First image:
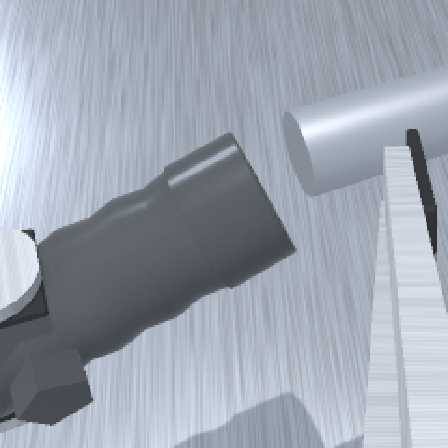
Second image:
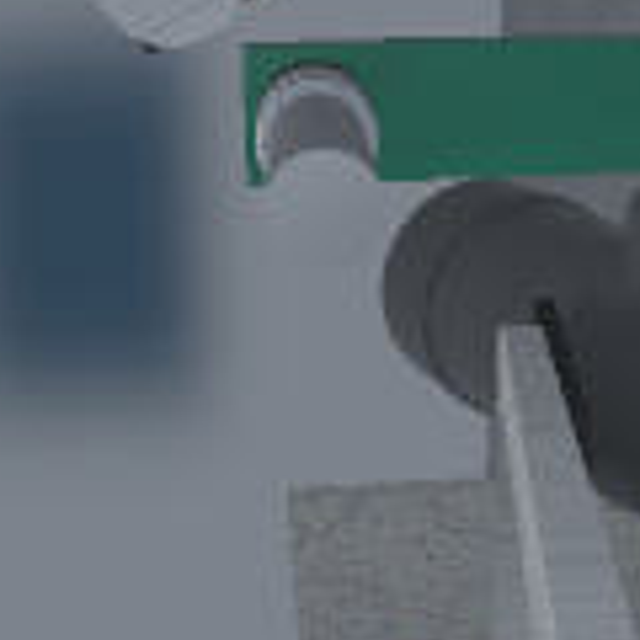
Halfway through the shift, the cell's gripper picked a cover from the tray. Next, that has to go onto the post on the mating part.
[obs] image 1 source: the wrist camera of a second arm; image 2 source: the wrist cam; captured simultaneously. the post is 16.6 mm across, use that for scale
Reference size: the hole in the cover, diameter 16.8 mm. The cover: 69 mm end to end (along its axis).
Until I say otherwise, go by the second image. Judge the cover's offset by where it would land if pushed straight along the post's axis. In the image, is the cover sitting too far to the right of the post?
Yes
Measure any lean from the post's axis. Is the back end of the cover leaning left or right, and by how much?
Right, 16°
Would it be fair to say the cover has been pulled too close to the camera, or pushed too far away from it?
pushed
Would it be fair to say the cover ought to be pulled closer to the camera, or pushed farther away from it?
pulled
